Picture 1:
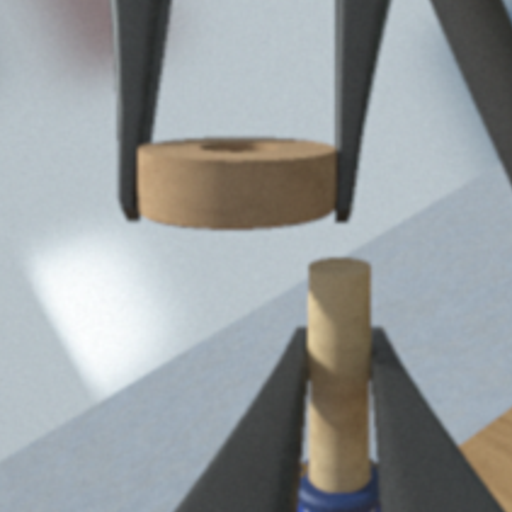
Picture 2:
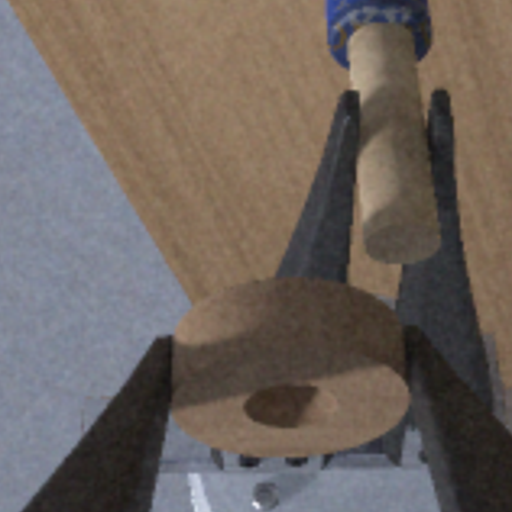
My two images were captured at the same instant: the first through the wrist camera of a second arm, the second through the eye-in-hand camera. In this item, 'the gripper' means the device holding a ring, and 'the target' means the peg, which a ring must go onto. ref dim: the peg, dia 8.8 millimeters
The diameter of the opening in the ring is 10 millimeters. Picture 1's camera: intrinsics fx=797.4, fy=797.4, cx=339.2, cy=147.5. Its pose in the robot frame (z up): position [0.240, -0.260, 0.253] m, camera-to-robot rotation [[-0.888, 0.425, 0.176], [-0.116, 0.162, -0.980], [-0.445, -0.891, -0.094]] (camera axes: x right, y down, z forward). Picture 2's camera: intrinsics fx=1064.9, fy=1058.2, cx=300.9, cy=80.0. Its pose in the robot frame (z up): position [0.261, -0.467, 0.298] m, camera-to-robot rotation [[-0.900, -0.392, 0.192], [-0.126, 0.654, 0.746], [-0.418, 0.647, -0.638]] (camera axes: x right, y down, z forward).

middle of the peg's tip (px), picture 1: (339, 266)
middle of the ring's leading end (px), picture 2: (288, 338)
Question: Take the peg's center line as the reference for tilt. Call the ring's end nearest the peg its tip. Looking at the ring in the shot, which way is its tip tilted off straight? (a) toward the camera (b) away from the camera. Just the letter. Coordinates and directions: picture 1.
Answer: a
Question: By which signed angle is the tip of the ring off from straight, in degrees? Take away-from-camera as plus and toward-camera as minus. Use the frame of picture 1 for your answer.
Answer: -2°
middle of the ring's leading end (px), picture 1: (238, 209)
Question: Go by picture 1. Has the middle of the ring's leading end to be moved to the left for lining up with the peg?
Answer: no
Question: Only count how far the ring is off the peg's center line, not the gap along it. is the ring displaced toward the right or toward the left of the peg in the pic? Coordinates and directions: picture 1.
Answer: toward the left
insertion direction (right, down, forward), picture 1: [0.00, 0.99, 0.16]
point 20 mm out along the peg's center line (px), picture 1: (339, 122)
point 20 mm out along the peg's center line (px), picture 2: (420, 412)
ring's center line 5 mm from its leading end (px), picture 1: (238, 171)
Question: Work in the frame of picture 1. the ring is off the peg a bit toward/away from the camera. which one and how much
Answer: toward, 4 mm
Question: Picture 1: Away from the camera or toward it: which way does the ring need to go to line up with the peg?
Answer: away
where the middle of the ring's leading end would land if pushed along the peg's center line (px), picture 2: (286, 266)
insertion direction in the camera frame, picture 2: [-0.03, -0.75, 0.66]
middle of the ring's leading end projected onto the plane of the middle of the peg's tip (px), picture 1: (240, 276)
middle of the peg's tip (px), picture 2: (402, 244)
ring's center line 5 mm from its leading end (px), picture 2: (289, 379)
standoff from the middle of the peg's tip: 9 mm
